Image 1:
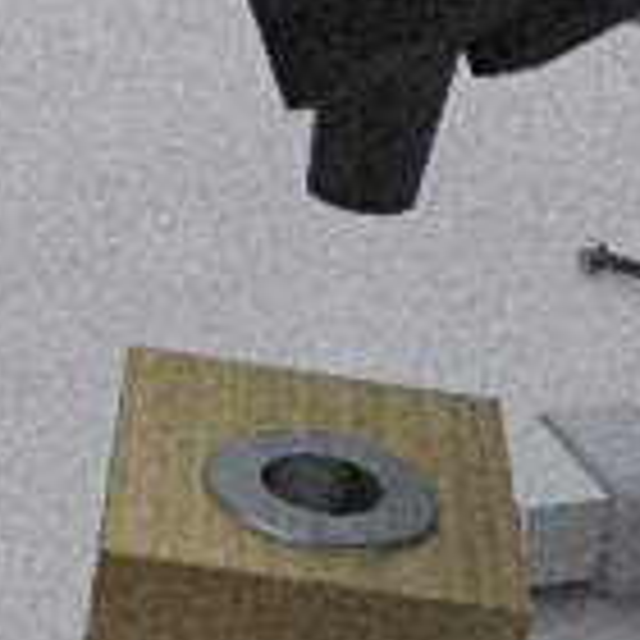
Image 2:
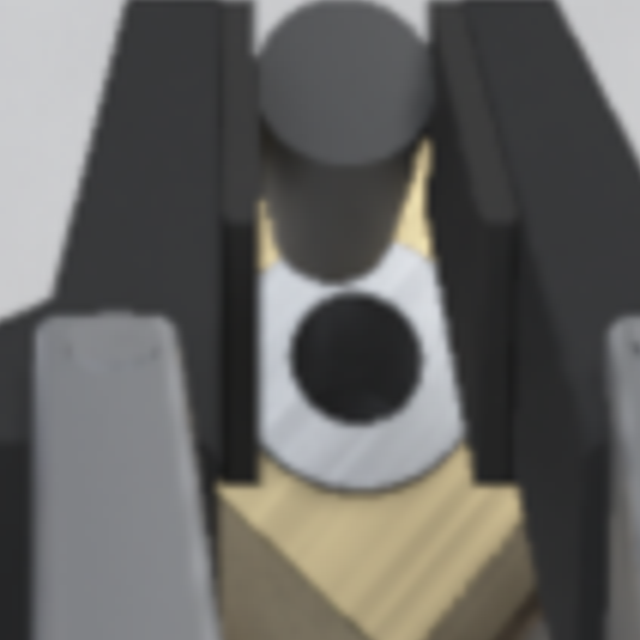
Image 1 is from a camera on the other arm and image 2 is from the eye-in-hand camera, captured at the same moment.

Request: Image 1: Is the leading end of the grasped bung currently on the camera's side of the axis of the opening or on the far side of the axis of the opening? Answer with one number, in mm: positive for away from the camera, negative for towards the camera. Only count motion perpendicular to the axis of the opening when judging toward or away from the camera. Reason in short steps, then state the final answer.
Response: Image 1: leading end at (360, 193), opening at (323, 483)
Image 2: leading end at (332, 223), opening at (356, 357)
Let g be the gap along the axis, d the offset away from image 1's camera, and s the offset to the right in image 1
s ≈ -1.8 mm
In image 1 it looks 25.6 mm out along the axis: 0.89 g + 0.46 d = 25.6
In image 2 it looks -3.1 mm across the axis (right is positive): 0.64 d + 0.77 s = -3.1
Solving: g = 30.1 mm, d = -2.7 mm
Answer: -2.7
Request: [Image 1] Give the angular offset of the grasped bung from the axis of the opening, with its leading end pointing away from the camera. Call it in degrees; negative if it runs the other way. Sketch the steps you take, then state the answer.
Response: If it were straight, the grasped bung would be seen about 69° from end-on
It's seen about 69° from end-on
Its tail end leans 69 - 69 = 0°
Answer: 0
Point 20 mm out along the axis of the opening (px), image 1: (362, 291)
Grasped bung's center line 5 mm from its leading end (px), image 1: (371, 139)
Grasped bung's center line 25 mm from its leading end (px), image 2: (345, 78)
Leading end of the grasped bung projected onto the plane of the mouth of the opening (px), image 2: (320, 361)
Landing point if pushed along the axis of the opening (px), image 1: (301, 492)
